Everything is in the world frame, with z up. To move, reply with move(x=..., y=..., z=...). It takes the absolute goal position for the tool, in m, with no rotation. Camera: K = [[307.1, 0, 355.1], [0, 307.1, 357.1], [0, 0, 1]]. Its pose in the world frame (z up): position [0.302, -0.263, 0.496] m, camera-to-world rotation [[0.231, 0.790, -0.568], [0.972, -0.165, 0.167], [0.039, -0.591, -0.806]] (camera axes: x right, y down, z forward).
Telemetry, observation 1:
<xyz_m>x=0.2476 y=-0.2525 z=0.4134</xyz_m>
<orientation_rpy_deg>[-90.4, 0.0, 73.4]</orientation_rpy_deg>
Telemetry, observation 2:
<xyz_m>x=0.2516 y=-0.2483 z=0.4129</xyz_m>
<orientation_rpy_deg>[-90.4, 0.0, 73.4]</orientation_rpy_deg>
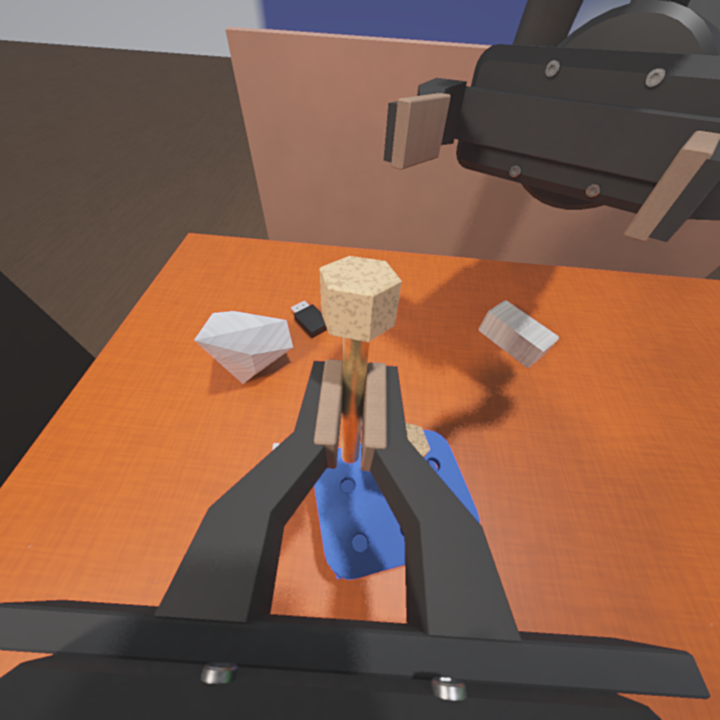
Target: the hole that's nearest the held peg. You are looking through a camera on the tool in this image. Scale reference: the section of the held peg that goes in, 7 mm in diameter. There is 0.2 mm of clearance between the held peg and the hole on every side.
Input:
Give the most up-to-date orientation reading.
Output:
[-90.4, 0.0, 73.4]
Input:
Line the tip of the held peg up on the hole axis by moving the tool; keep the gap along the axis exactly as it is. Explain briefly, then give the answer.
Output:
Now at x=0.2516 y=-0.2483 z=0.4129
Move by x=0.0000 y=-0.0001 z=0.0000
x: 0.2516 + 0.0000 = 0.2516
y: -0.2483 - 0.0001 = -0.2484
z: 0.4129 + 0.0000 = 0.4129
Answer: move(x=0.2516, y=-0.2484, z=0.4129)
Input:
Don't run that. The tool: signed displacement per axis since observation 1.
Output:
x=0.0040 y=0.0042 z=-0.0005
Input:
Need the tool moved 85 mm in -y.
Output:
move(x=0.2516, y=-0.3333, z=0.4129)
